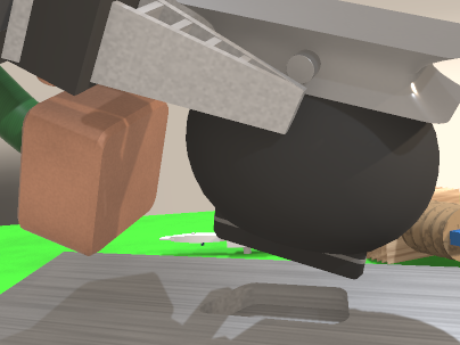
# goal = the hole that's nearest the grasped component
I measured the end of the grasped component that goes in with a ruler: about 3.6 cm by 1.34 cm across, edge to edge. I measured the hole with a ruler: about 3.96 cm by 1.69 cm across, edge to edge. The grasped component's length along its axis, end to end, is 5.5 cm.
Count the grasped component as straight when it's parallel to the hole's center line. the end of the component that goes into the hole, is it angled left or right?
left
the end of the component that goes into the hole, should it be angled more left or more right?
right
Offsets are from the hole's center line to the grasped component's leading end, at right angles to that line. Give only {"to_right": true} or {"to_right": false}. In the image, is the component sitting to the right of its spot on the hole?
{"to_right": true}
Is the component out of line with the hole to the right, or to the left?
right
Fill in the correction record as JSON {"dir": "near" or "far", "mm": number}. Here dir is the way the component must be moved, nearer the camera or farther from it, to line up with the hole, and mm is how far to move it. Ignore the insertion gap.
{"dir": "far", "mm": 3.4}
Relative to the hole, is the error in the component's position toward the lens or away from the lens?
Toward the lens
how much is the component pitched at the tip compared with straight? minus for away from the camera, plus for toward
-10°
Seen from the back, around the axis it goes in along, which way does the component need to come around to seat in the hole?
Clockwise
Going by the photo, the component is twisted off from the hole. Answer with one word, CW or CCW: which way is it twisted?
CCW
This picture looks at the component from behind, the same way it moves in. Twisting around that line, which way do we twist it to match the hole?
Clockwise.
